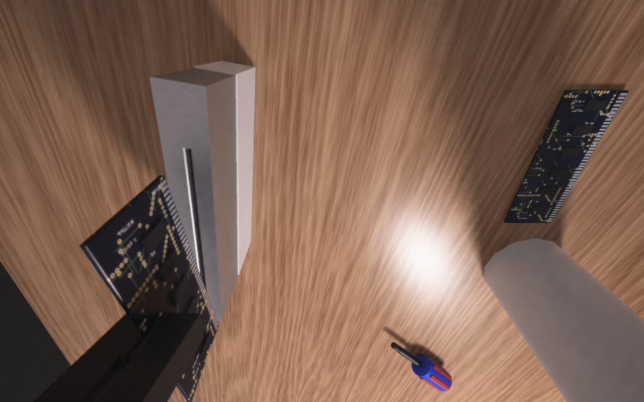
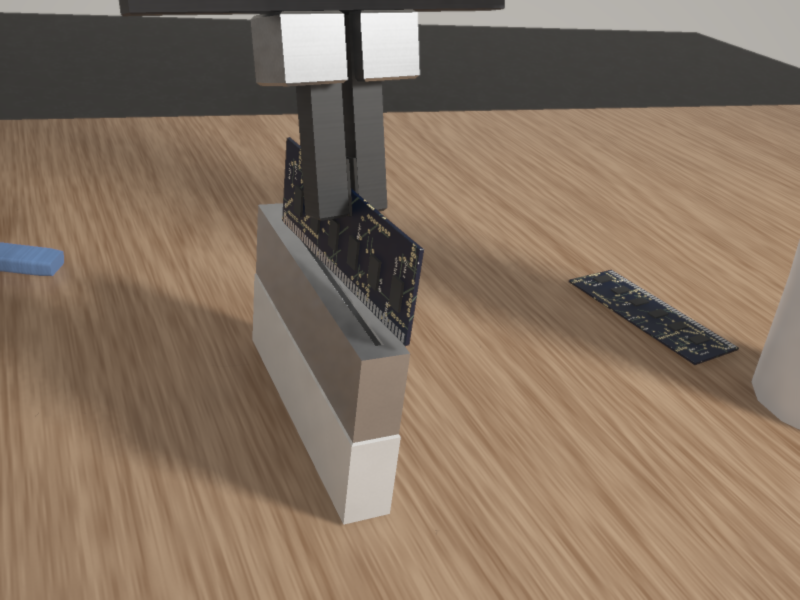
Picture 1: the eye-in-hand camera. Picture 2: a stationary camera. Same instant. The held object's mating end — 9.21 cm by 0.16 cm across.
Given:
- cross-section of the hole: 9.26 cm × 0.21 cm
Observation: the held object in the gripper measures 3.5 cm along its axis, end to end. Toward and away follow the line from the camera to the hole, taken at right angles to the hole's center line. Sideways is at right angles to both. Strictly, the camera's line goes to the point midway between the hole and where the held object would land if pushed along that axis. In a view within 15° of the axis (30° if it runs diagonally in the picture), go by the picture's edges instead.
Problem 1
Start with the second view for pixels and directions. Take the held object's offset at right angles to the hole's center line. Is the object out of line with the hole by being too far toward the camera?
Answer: Yes
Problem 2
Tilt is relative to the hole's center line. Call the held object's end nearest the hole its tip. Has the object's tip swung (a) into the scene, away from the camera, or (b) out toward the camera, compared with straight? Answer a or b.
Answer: a
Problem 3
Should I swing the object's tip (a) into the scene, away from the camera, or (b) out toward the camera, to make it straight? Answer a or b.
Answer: b
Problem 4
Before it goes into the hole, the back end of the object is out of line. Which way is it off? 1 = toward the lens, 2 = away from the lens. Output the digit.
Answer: 1
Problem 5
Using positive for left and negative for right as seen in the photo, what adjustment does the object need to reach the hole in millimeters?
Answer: +2.7 mm
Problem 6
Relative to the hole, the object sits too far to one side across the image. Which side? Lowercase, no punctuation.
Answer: right
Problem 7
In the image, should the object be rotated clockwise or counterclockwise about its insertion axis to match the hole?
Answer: clockwise
